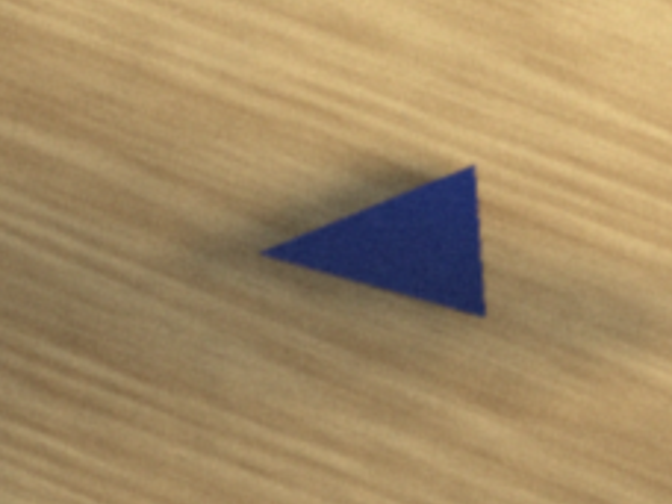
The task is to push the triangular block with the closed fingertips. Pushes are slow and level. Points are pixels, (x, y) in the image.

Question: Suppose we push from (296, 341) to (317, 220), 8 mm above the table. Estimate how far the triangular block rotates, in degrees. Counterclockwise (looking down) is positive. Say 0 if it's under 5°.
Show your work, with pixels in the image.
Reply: In the image, it goes mostly up.
The center of mass is at (406, 246).
The push's line passes left of the center of mass.
Pushing up, left of the center of mass, turns it clockwise.
Answer: -33
